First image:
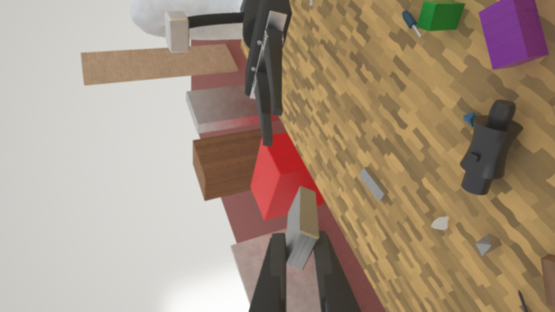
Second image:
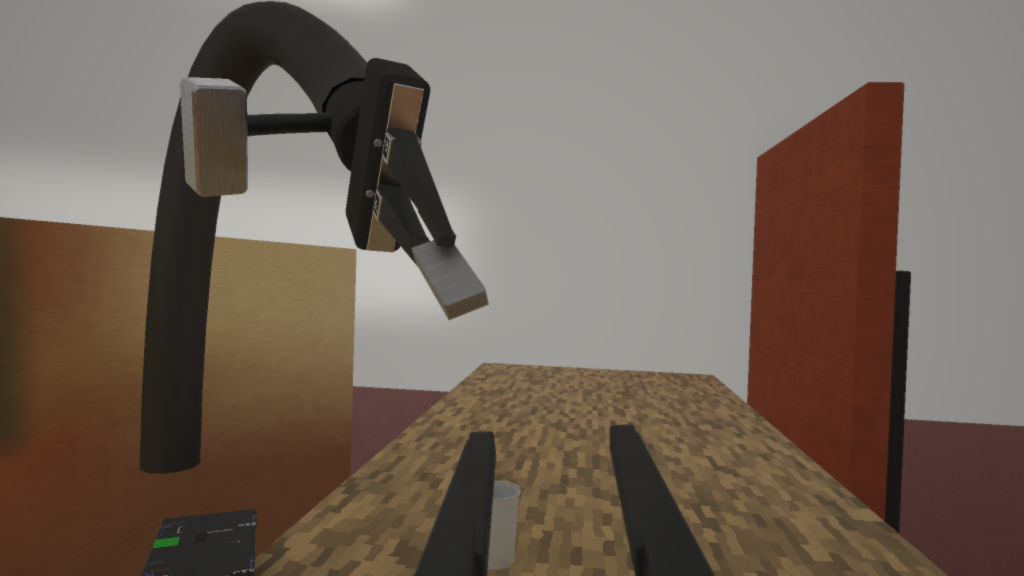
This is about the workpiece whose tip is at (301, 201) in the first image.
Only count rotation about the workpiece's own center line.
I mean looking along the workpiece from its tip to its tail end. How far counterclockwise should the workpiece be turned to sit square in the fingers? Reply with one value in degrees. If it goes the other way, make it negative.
-26

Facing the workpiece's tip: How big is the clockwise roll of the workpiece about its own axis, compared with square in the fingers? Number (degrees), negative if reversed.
-26

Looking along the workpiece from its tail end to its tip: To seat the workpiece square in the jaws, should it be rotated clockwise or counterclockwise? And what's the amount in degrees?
counterclockwise, 26 deg
